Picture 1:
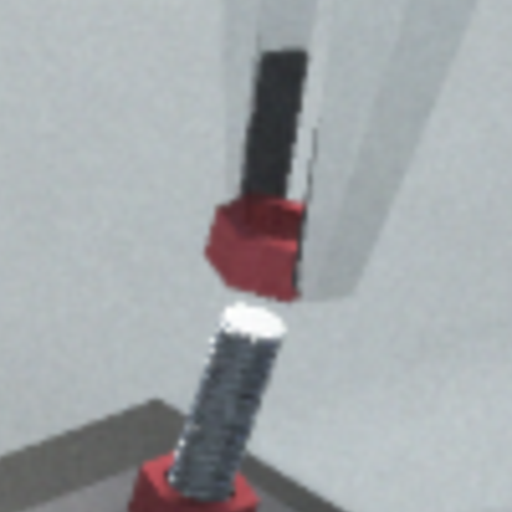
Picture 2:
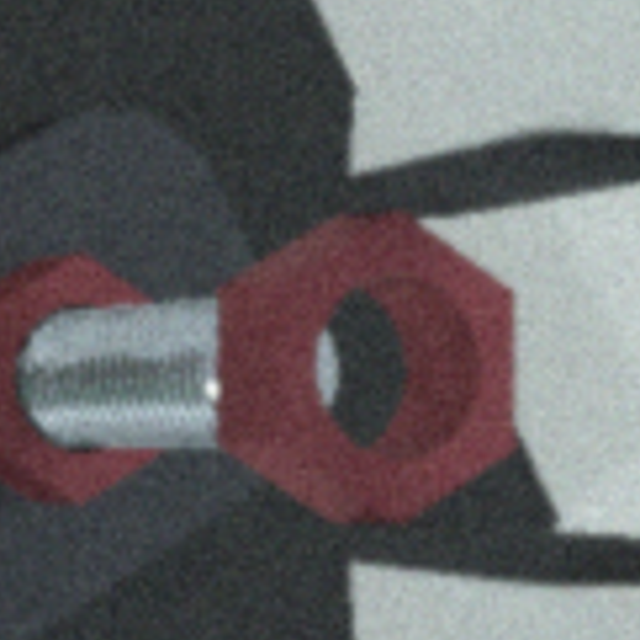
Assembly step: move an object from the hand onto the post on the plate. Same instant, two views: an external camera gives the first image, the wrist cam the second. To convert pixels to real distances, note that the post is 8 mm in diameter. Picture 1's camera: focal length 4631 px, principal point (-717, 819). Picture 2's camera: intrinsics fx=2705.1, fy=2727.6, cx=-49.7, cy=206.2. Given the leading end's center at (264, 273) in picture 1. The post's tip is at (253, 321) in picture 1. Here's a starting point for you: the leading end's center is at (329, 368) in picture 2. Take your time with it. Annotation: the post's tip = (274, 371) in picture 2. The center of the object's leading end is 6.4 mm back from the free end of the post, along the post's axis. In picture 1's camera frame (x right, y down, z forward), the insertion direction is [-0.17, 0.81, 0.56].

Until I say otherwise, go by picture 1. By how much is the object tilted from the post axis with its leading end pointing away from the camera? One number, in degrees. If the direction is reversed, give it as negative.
1

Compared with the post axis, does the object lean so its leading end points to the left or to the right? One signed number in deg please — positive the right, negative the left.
2

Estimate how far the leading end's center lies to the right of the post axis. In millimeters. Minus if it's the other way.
-0.6

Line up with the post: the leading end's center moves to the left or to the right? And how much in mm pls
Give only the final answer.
Right, 0.6 mm

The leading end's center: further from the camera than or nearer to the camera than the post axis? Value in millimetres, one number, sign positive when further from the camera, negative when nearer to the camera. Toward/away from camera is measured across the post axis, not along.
-0.3

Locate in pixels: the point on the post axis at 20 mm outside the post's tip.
(303, 170)

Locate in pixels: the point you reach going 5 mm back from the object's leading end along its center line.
(275, 235)

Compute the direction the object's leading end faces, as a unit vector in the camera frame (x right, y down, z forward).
[-0.13, 0.81, 0.58]

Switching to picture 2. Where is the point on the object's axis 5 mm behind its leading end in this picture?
(380, 366)

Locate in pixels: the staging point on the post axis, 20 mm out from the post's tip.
(501, 363)

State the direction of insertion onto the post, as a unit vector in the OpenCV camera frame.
[-0.40, 0.07, 0.91]

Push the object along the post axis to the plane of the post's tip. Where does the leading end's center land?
(263, 371)

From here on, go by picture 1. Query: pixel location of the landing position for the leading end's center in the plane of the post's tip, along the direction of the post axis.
(248, 321)
